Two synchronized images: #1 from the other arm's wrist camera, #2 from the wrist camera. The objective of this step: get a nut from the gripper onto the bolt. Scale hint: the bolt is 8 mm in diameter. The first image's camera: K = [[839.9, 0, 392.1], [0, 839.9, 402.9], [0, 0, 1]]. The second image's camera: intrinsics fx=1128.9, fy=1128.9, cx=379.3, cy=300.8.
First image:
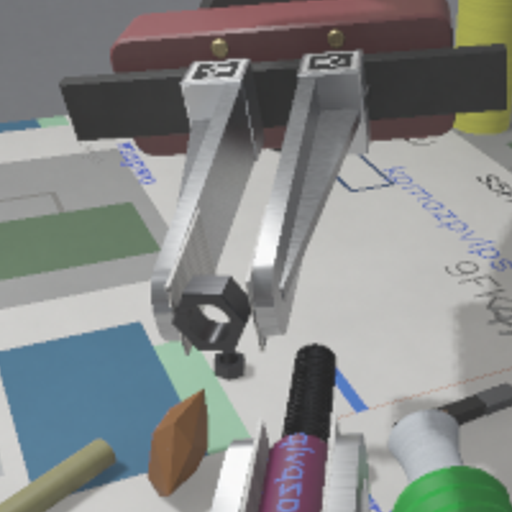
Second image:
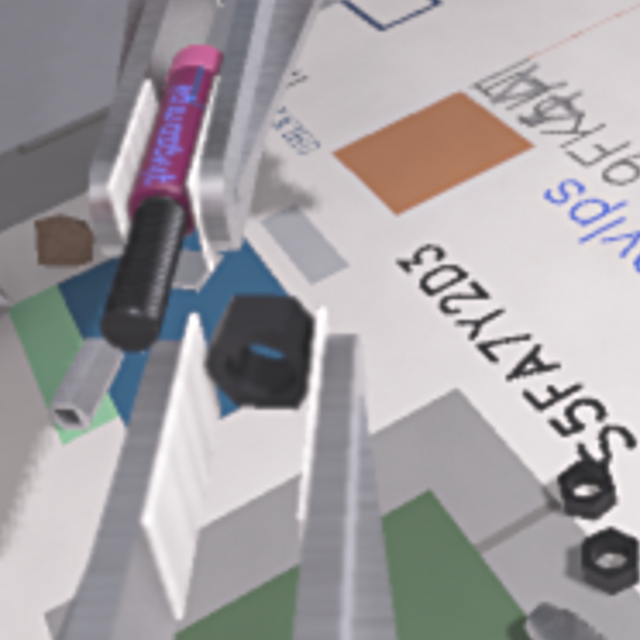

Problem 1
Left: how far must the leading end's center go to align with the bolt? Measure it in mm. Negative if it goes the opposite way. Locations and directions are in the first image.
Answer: -20.6
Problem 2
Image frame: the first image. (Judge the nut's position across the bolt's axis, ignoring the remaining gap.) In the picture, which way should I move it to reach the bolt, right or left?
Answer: right
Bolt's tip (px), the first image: (316, 359)
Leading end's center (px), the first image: (208, 323)
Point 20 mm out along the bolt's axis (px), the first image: (324, 299)
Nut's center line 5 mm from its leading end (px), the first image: (216, 309)
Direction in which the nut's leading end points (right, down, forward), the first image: [-0.13, 0.64, -0.76]
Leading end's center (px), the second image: (272, 332)
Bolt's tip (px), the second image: (128, 332)
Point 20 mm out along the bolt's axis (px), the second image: (96, 447)
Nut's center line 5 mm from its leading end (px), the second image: (263, 361)
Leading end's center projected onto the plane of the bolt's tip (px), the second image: (277, 297)
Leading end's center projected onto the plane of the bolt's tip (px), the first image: (201, 344)
